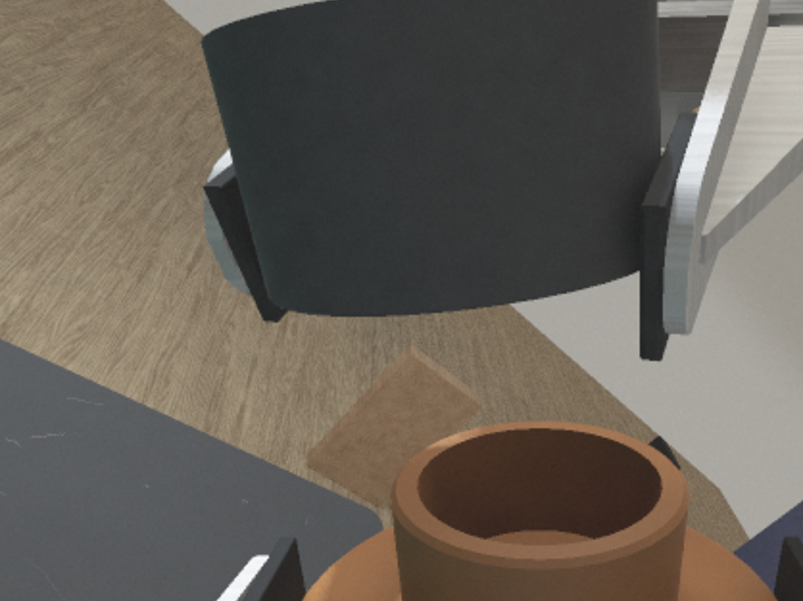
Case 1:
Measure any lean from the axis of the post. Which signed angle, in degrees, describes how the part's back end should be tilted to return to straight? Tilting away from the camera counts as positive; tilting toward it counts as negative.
-3°
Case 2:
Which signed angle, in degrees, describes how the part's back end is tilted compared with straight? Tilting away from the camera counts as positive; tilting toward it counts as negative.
+3°
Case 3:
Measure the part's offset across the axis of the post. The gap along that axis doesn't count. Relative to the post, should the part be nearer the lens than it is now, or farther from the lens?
Nearer
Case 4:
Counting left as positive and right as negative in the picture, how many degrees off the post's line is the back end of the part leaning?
6°
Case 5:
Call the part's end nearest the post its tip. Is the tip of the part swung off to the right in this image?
Yes.
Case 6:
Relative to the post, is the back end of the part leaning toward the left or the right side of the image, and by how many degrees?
Toward the left side, 6 degrees
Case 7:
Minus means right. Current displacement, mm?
8 mm
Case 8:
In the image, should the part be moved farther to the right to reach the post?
Yes
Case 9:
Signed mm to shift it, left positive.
-8 mm
